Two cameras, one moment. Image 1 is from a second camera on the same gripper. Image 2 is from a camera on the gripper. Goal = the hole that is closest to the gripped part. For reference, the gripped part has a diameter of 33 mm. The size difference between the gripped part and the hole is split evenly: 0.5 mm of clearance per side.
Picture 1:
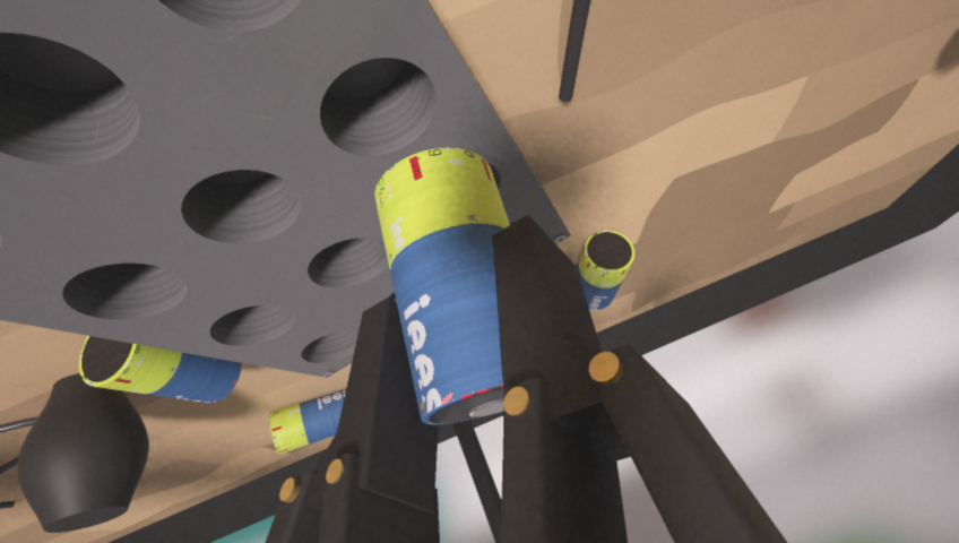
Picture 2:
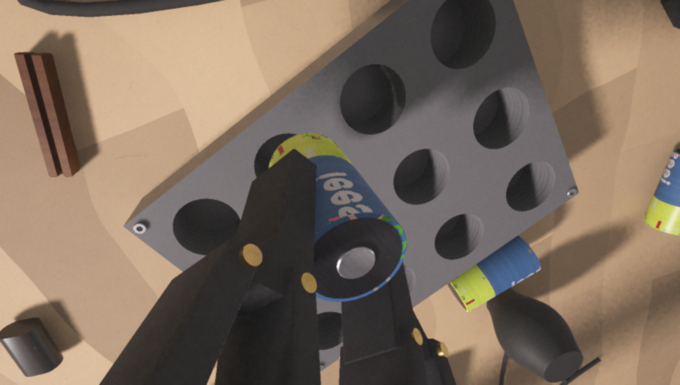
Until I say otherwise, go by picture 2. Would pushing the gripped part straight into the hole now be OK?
Not yet. Swing the gripped part's back end 3 degrees left and 7 degrees closer to the camera, pivoting on its tip. Move the gripped part 7.9 mm left and 6.1 mm farther from the camera. Then push it straight in.
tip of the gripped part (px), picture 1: [434, 187]
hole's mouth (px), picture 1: [380, 111]
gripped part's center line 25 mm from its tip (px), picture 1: [455, 265]
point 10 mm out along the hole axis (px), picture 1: [390, 135]
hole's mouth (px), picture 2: [288, 166]
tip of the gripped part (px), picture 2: [307, 168]
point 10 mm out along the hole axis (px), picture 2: [290, 173]
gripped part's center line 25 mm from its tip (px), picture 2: [322, 197]
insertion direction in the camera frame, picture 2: [-0.21, -0.42, 0.88]
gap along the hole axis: 26.2 mm
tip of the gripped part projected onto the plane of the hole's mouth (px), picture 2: [299, 150]
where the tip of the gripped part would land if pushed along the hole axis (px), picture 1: [405, 124]

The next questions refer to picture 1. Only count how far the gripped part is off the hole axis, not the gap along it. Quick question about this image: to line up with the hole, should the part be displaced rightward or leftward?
It should be displaced leftward.

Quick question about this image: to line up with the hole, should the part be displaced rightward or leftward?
It should be displaced leftward.
